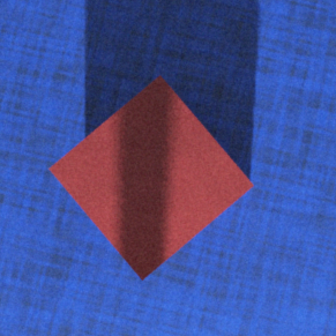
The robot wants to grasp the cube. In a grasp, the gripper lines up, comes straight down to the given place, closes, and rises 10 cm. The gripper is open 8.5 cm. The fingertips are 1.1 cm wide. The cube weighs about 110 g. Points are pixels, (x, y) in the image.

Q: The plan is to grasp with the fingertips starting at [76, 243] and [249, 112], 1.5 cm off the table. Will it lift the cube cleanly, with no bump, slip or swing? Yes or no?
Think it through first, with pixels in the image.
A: Way in: clear.
The fingers overlap it by 3.4 cm from their tips.
Width at the pads: 4.9 cm
Once gripped, the pads press on it head-on.
Weight: about 110 g
Center of mass: [160, 177], 0.1 cm horizontally from the middle of where it's gripped
The pads can hold that.
Answer: Yes
